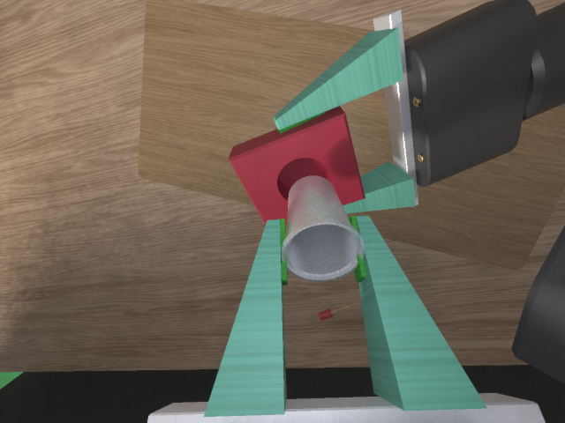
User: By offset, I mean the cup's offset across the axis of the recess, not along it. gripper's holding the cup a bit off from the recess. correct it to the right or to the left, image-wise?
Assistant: to the left

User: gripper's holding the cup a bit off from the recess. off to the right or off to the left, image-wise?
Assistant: to the right

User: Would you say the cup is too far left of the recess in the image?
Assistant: No
